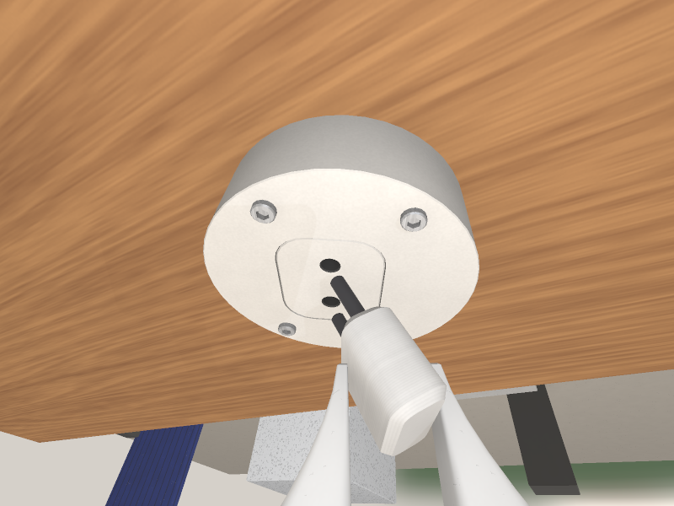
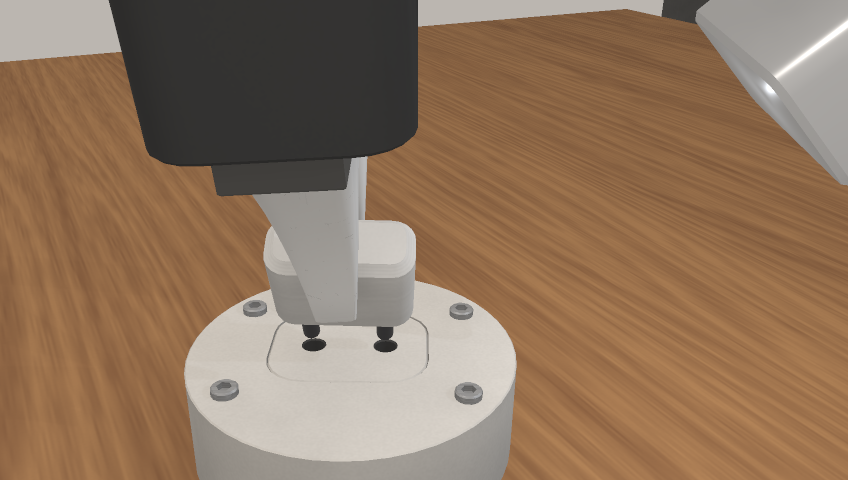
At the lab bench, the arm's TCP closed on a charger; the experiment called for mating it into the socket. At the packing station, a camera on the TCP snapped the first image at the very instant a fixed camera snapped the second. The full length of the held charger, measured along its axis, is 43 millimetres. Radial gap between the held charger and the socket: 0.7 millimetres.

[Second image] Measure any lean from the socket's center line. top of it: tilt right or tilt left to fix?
right
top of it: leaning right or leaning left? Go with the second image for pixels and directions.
left
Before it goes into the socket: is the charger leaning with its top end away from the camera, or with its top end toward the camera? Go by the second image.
toward
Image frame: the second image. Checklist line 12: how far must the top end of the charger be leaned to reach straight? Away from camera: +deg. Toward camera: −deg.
31°
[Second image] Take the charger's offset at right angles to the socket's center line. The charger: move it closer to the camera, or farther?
Farther
